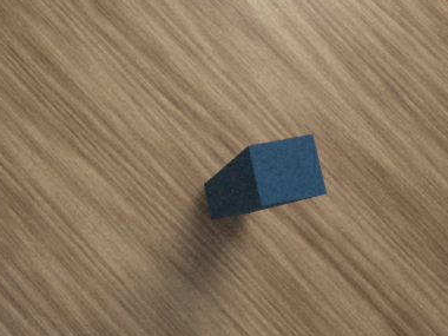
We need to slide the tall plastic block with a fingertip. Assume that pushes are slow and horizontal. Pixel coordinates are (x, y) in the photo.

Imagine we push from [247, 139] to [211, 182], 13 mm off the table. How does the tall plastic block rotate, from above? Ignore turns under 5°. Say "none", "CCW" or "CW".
CCW
